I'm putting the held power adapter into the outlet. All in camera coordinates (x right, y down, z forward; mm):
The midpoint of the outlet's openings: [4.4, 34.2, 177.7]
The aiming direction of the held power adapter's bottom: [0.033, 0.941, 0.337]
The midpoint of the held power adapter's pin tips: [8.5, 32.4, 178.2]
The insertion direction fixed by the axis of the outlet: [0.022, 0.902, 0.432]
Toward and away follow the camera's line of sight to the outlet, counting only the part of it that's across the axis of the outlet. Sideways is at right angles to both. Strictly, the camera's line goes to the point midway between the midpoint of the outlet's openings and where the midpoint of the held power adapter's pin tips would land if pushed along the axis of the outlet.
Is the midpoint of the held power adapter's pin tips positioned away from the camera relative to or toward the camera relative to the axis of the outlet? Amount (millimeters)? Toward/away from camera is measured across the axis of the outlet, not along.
Away, 1.3 mm
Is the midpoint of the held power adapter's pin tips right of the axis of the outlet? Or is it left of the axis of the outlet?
Right
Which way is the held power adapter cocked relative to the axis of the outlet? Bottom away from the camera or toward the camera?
Toward
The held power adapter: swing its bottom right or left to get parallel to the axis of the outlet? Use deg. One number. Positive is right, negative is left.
-1
